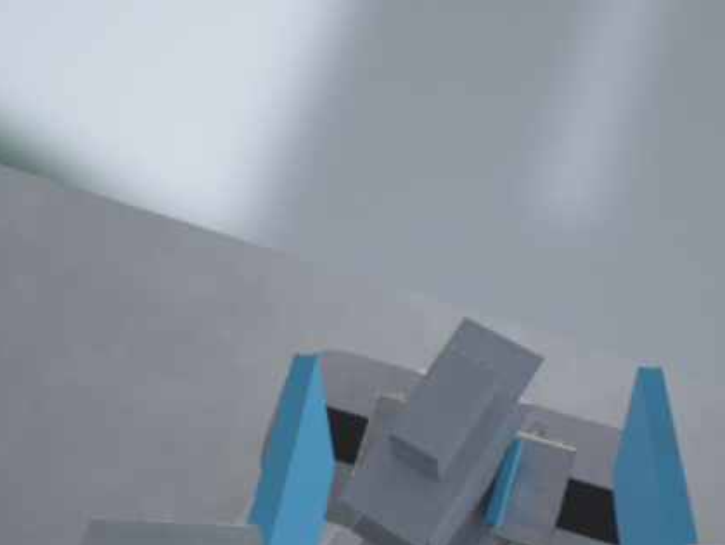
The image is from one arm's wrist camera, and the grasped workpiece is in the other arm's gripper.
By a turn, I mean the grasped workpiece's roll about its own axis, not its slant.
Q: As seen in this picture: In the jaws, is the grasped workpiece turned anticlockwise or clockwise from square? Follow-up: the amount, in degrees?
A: 14 deg clockwise
